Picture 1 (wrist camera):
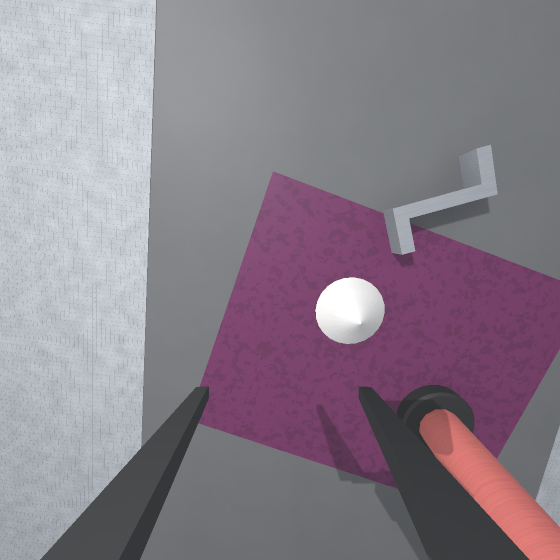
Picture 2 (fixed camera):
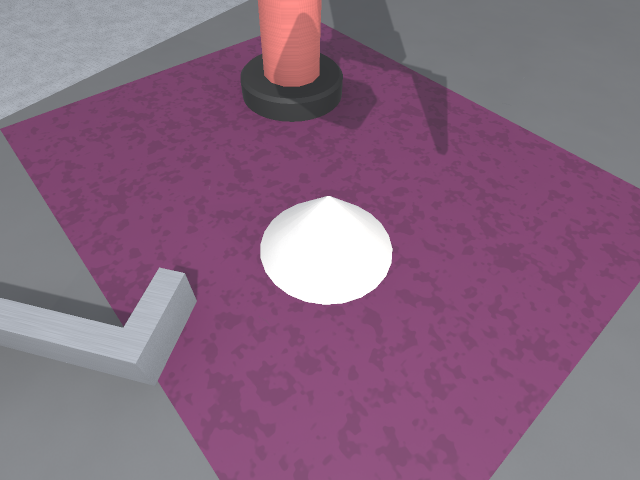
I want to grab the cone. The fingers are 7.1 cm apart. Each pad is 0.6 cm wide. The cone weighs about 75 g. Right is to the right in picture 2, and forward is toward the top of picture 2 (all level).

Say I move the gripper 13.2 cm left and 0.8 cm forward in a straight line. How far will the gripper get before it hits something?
All the way
